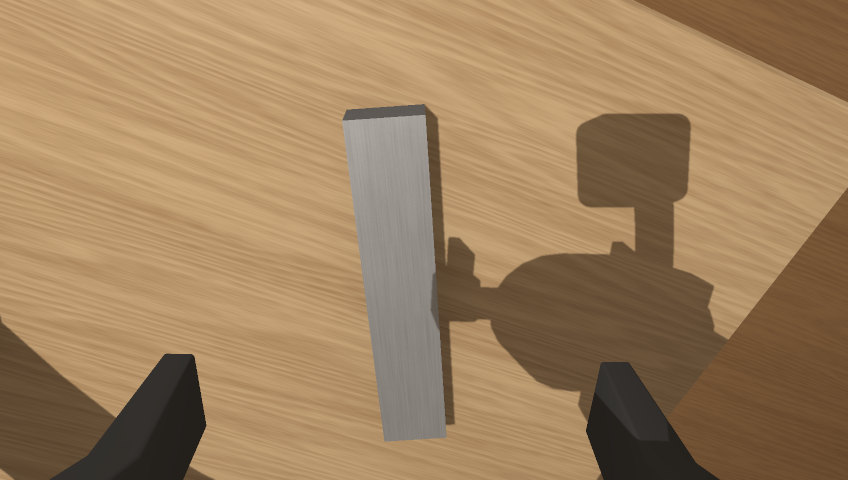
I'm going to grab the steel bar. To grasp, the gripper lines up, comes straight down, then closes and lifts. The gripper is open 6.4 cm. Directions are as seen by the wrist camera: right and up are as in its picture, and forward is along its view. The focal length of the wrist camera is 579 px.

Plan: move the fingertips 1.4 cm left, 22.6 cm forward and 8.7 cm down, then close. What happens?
The fingers miss it, and close on air.

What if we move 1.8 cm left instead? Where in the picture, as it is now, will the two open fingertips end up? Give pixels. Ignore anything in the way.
(91, 392) and (486, 398)

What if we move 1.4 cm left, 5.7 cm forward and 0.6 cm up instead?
(231, 313) and (477, 318)

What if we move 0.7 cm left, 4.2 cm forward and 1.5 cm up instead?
(241, 279) and (514, 285)

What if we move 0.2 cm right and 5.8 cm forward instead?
(291, 334) and (535, 338)
